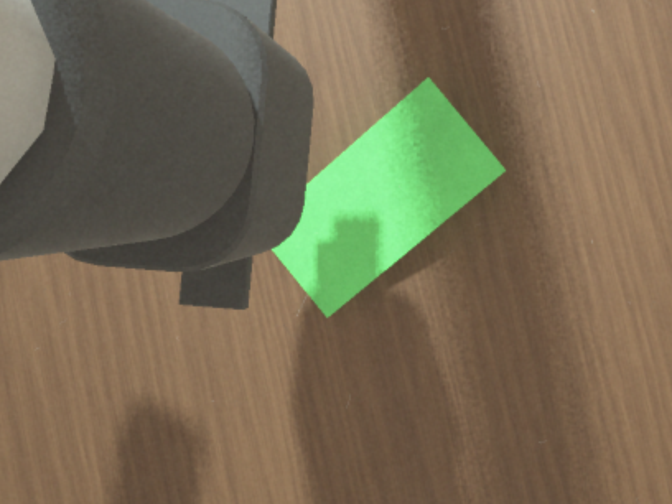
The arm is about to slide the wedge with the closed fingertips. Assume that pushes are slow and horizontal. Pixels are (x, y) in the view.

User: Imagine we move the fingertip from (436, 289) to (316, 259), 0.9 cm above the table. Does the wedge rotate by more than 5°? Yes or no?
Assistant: Yes
